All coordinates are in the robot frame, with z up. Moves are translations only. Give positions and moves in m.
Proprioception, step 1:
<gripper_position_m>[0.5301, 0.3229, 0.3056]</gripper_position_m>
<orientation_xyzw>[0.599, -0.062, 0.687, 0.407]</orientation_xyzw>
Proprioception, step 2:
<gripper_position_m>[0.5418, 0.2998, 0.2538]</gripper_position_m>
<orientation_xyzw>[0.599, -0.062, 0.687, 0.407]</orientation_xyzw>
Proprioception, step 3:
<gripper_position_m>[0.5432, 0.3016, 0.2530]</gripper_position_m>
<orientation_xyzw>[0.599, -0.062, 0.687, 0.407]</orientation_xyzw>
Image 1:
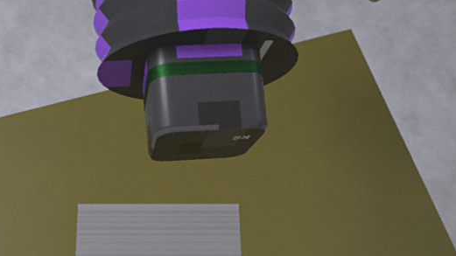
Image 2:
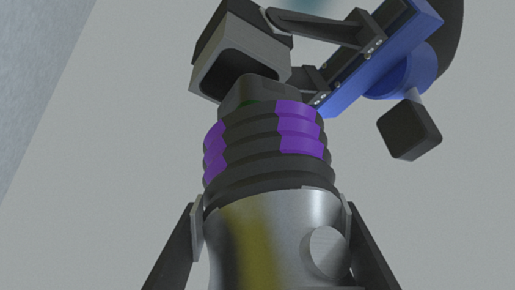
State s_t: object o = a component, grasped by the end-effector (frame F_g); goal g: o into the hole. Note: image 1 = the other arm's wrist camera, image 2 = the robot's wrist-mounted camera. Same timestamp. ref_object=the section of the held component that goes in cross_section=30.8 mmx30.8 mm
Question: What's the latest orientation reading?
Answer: [0.599, -0.062, 0.687, 0.407]

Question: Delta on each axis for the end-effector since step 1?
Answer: [0.0131, -0.0213, -0.0526]
